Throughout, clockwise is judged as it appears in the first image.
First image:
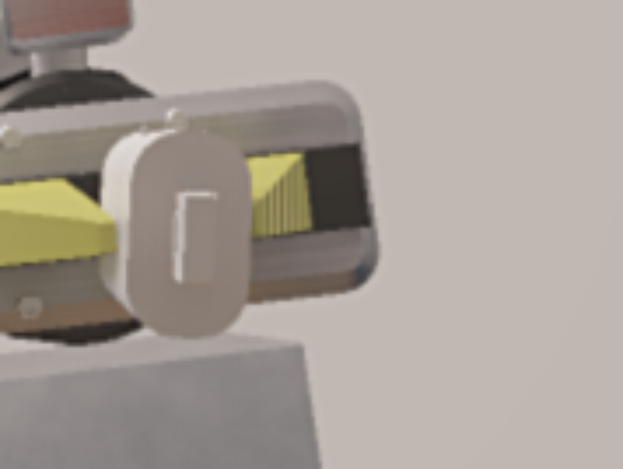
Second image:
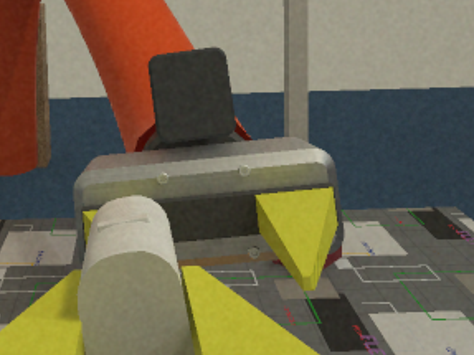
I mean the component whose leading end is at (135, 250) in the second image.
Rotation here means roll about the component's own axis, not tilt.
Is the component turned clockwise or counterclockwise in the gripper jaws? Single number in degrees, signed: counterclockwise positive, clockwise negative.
-9
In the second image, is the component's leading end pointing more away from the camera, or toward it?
away
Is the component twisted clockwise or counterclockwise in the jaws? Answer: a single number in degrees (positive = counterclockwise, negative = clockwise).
-9
